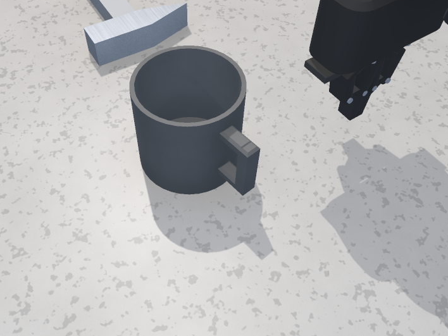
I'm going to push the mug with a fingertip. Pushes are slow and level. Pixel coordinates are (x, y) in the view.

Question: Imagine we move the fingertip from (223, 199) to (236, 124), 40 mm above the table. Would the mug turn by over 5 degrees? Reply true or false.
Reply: true
